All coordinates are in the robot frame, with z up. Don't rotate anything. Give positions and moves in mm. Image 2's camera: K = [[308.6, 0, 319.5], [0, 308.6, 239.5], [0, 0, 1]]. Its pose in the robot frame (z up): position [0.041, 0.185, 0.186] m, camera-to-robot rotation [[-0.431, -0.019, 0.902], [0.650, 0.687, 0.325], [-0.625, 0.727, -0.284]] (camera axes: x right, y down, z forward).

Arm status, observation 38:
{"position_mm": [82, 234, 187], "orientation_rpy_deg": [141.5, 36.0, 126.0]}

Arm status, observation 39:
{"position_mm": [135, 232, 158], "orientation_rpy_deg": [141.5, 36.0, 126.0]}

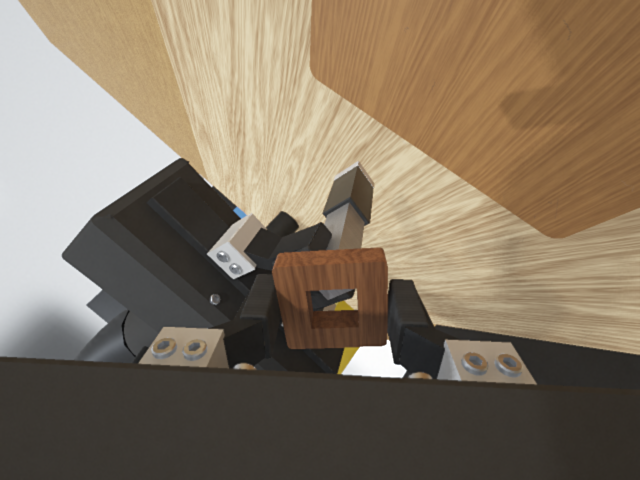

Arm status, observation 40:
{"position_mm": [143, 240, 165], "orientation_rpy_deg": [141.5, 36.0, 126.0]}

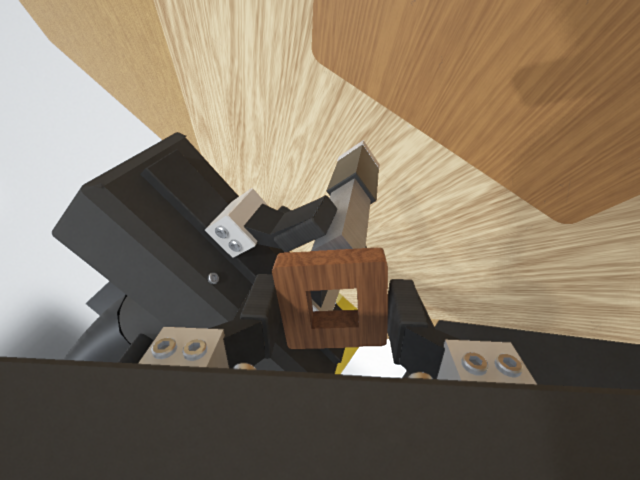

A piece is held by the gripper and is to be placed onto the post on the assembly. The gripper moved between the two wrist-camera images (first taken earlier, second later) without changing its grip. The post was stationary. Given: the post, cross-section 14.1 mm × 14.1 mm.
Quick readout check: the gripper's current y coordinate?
240
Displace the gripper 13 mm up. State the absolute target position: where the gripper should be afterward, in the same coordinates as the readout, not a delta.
[143, 240, 178]
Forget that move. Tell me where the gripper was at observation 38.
[82, 234, 187]
